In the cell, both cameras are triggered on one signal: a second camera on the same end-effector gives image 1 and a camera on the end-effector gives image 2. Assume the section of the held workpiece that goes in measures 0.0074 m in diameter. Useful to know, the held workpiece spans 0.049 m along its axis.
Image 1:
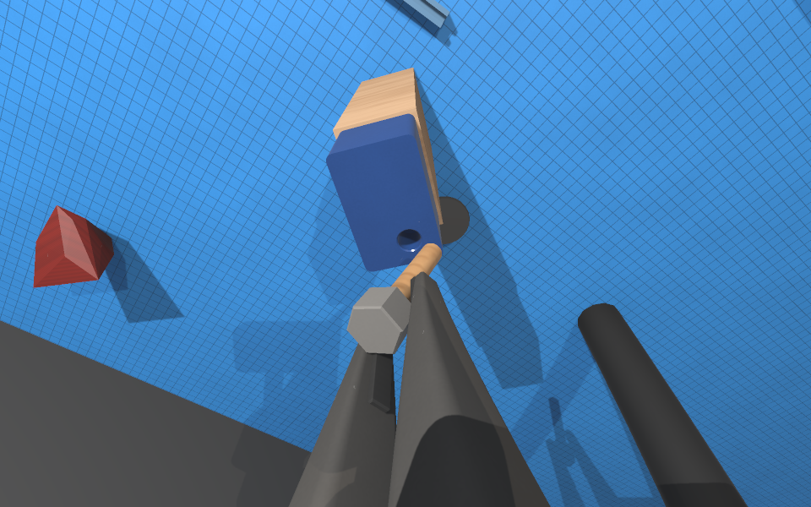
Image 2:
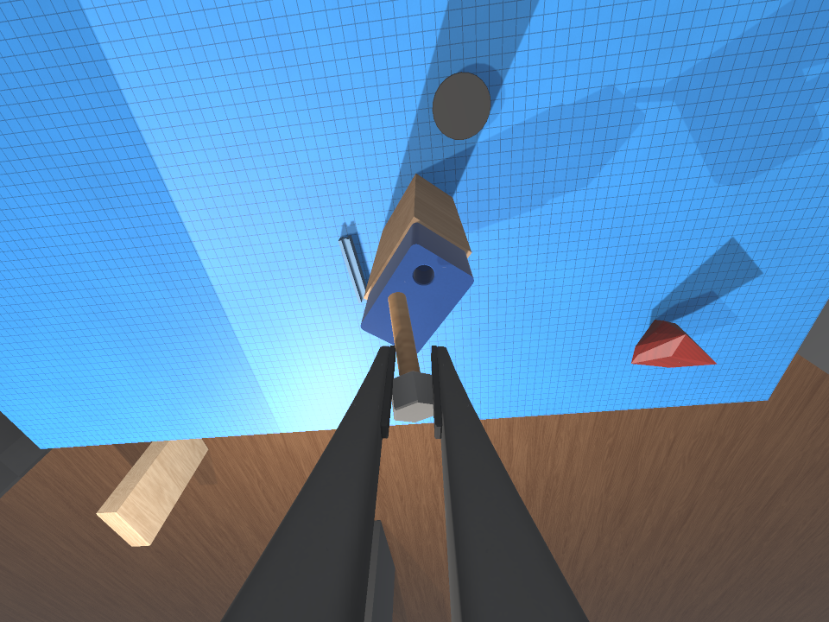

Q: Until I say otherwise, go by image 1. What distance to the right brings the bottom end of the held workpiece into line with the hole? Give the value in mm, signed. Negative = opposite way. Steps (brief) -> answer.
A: Leading end at (431, 252), hole at (409, 240)
Gap along the axis ≈ 22.4 mm
Pushed straight in, it lands at (429, 223)
Its miss has a component of 20.5 px to the right
Scale that way ≈ 2.46 px/mm
Offset = 20.5 / 2.46 = 8.3 mm
Final answer: -8.3
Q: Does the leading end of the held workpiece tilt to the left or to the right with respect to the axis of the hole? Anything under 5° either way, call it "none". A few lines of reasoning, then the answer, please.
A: Leading end at (431, 252)
30 mm back along its center line: (401, 294)
If it were straight, that would be at (436, 306)
The difference has a component of 35.1 px to the left
At about 3.43 px/mm, that's 35.1 / 3.43 = 10.2 mm
Its rear end leans asin(10.2 / 30) = 20° that way, so its leading end points to the right
Final answer: Right
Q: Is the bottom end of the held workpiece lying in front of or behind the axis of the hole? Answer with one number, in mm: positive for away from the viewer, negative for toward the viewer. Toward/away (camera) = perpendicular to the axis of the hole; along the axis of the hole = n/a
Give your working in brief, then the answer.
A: Image 1: leading end at (431, 252), hole at (409, 240)
Image 2: leading end at (397, 298), hole at (424, 275)
Let g be the gap along the axis, d the offset away from image 1's camera, and s the offset to the right in image 1
s ≈ 8.3 mm
In image 1 it looks 4.3 mm out along the axis: 0.5 g + 0.87 d - 0.04 s = 4.3
In image 2 it looks 9.0 mm out along the axis: 0.43 g - 0.64 d - 0.64 s = 9.0
Solving: g = 22.2 mm, d = -7.4 mm
Final answer: -7.4
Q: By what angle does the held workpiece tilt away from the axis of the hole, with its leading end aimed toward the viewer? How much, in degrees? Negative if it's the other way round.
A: -7
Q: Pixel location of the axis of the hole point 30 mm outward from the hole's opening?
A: (409, 283)
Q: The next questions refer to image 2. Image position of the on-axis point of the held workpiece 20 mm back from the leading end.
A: (403, 338)
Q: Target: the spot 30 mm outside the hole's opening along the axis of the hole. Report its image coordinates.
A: (424, 308)
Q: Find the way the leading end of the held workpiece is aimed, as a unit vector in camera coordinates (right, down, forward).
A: [-0.16, -0.76, 0.62]
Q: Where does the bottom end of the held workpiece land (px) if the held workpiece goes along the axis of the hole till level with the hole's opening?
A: (399, 274)
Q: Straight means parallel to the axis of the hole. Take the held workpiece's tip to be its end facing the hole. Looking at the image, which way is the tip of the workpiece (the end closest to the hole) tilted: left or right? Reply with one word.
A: left
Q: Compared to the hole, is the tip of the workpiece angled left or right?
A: Left.
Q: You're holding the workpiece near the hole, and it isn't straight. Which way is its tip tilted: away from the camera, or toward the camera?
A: toward
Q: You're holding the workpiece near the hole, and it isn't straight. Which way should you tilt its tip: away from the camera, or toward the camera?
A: away
